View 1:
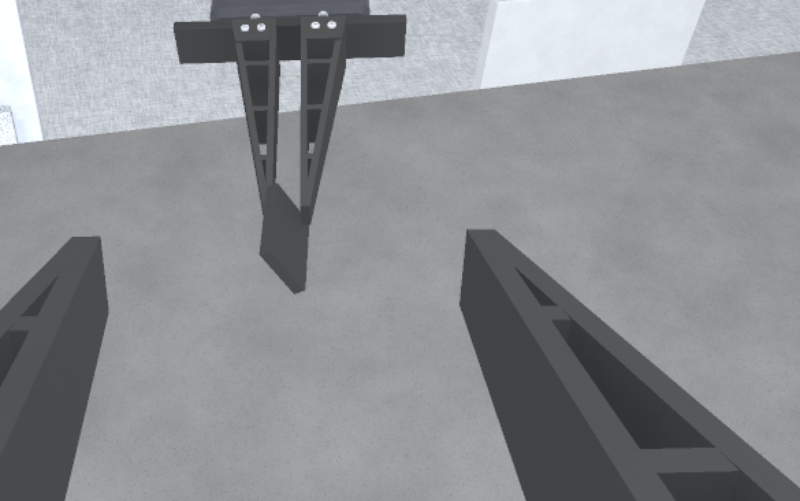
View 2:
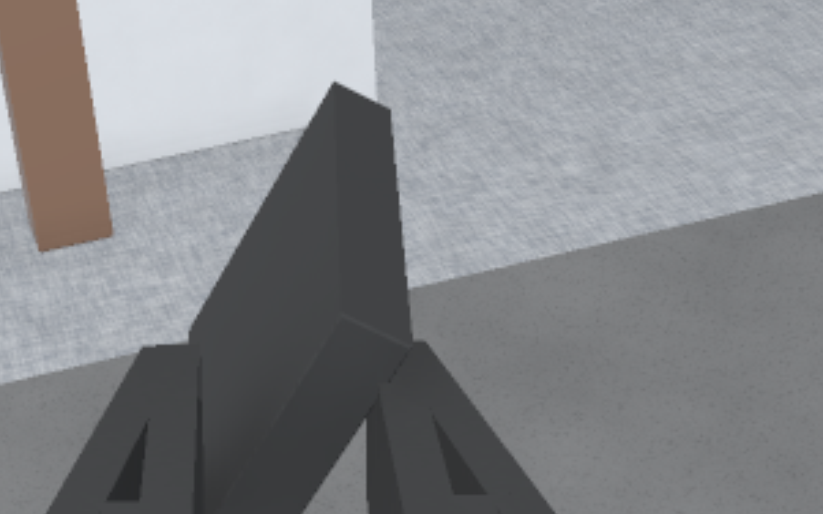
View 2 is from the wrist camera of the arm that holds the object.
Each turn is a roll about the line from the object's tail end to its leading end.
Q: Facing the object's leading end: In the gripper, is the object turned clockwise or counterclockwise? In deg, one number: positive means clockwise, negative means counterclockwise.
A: -28
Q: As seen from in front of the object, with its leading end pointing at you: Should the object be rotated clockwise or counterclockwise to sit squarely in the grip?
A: Clockwise
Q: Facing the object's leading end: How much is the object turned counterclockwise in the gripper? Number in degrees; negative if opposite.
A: +28
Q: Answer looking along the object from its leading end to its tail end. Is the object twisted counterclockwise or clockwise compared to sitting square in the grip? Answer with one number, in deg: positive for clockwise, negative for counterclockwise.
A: -28
